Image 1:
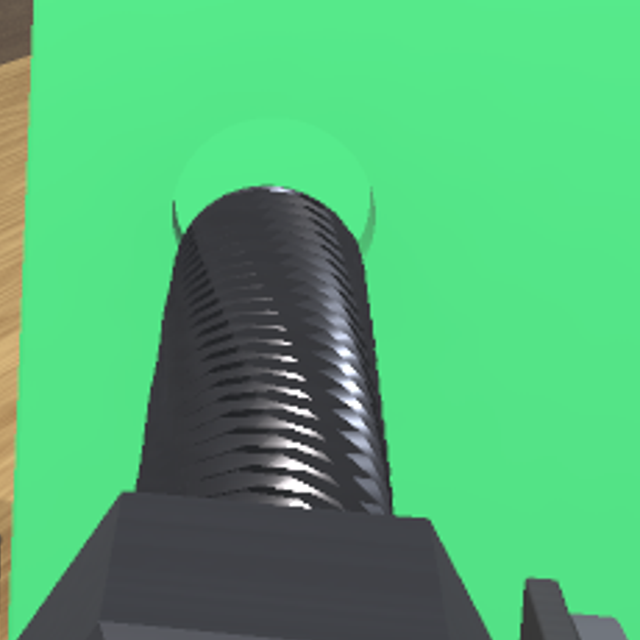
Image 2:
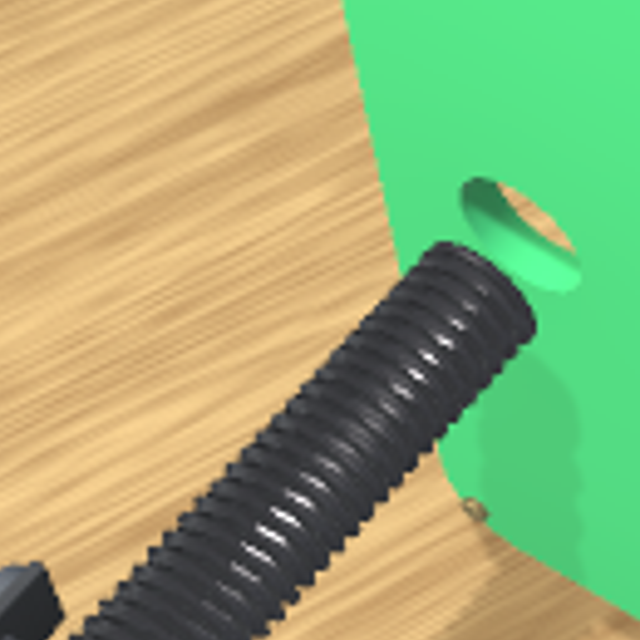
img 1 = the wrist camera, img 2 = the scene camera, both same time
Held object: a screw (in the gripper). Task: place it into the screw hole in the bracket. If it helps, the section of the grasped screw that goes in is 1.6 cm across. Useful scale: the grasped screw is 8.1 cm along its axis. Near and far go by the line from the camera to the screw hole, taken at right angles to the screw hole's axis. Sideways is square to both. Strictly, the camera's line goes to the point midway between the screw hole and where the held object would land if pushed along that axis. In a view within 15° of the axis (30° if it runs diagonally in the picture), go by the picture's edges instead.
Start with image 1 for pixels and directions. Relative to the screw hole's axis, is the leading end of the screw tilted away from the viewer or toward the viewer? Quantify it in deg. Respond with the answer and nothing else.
2 degrees toward
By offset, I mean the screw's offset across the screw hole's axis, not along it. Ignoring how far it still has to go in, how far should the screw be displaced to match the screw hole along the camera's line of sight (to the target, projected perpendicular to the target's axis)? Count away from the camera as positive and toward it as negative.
-2.9 mm
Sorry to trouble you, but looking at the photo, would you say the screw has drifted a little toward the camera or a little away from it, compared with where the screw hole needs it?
away
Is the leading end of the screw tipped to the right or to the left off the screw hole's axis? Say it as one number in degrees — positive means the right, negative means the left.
+1
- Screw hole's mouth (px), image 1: (273, 215)
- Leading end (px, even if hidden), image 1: (267, 273)
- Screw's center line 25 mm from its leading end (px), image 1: (265, 395)
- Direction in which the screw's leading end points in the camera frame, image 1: [0.13, -0.18, 0.97]
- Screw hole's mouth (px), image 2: (520, 235)
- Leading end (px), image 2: (484, 289)
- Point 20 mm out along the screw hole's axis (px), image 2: (411, 356)
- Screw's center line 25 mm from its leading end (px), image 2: (344, 443)
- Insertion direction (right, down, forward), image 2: [0.55, -0.71, 0.44]
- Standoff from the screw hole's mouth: 6.6 mm
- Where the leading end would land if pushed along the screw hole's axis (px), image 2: (520, 250)
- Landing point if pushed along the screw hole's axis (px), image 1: (266, 249)
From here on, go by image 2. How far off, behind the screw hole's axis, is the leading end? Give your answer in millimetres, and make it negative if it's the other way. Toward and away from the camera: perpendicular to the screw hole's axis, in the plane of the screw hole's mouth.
+2.8
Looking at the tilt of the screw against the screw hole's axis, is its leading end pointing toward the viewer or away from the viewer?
Toward
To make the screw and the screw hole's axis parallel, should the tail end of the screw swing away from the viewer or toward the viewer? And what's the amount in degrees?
2 degrees toward
